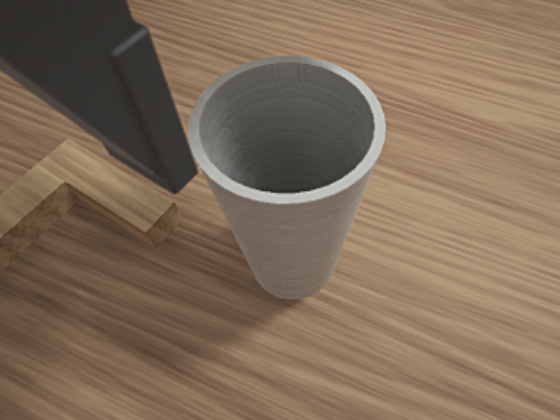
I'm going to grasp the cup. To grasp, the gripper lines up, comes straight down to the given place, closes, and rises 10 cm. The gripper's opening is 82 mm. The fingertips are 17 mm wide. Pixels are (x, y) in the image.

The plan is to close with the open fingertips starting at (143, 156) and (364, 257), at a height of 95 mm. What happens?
It slips out as the fingers close.
